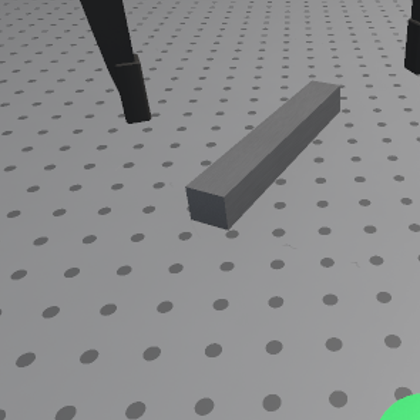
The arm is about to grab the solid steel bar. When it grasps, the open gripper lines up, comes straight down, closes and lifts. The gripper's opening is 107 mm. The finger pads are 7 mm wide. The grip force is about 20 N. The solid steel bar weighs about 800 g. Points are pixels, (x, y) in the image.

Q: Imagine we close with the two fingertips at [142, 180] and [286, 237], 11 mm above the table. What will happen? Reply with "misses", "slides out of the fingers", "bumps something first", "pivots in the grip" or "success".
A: pivots in the grip
